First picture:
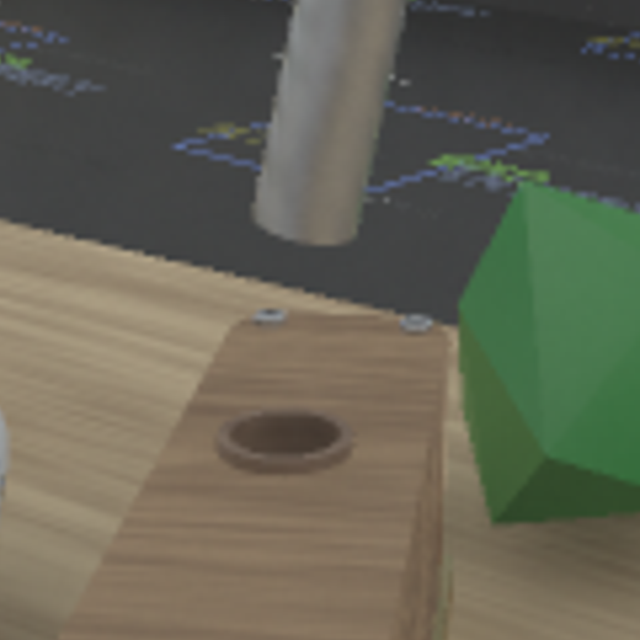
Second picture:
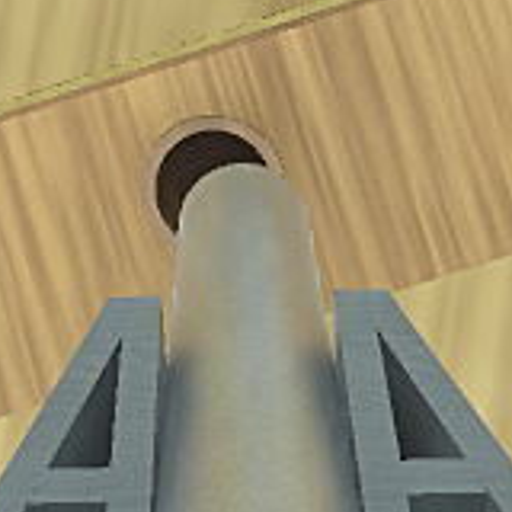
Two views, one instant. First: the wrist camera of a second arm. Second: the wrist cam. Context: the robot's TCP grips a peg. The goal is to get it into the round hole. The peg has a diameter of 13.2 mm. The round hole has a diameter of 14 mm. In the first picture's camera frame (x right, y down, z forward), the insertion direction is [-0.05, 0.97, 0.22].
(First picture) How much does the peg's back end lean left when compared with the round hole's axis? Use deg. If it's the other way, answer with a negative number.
-10.1
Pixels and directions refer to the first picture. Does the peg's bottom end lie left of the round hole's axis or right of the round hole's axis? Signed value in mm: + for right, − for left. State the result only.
1.9
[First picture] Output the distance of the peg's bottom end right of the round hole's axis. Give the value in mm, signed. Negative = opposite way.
1.9
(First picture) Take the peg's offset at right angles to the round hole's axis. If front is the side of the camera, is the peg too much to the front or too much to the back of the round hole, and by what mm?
Too much to the back, 3.0 mm.
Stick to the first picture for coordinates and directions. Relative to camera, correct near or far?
Near
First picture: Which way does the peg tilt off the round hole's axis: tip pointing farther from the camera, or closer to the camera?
Farther
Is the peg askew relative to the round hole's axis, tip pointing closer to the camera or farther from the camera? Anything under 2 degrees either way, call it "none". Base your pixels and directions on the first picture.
Farther
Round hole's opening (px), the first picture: (285, 433)
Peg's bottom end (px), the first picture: (304, 223)
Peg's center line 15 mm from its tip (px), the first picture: (328, 111)
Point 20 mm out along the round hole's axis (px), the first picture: (288, 283)
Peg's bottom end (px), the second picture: (244, 227)
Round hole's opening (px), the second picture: (213, 189)
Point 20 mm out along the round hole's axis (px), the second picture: (210, 213)
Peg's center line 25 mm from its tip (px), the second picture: (248, 328)
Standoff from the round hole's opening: 26.9 mm
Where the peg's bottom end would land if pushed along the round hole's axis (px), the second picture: (243, 193)
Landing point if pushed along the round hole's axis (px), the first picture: (301, 424)
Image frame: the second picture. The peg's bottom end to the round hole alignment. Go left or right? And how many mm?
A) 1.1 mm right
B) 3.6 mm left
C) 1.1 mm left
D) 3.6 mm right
B
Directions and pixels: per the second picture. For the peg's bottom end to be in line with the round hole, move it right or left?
Left
